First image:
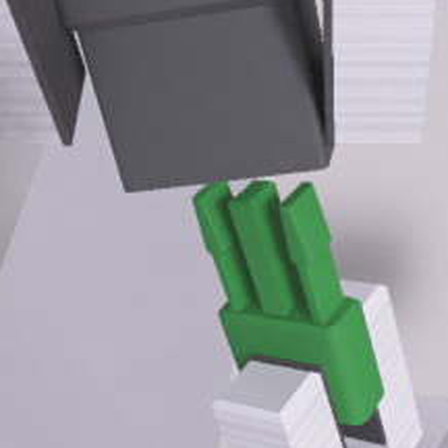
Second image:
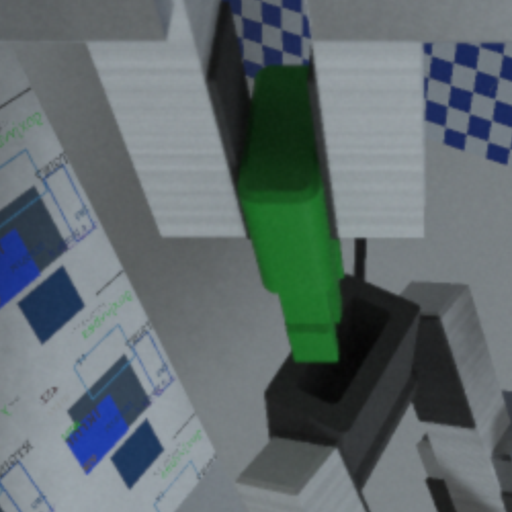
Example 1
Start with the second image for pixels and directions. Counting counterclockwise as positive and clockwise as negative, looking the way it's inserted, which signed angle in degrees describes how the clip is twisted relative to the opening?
24°
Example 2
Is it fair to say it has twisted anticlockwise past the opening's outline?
Yes
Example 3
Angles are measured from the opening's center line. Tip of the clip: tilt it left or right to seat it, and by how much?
Left by 6°
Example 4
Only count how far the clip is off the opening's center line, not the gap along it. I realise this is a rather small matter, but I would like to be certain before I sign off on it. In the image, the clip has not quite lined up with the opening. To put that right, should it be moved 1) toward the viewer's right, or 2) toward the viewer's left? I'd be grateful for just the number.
1
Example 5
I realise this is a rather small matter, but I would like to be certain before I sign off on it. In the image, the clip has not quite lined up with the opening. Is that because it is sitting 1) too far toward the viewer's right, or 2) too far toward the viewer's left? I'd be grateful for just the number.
2
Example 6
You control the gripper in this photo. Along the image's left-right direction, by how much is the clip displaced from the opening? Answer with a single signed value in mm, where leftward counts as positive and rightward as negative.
+4.3 mm
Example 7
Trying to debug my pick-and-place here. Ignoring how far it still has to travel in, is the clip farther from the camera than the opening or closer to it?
Farther
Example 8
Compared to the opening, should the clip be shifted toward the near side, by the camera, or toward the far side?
Toward the near side, 2.3 mm.
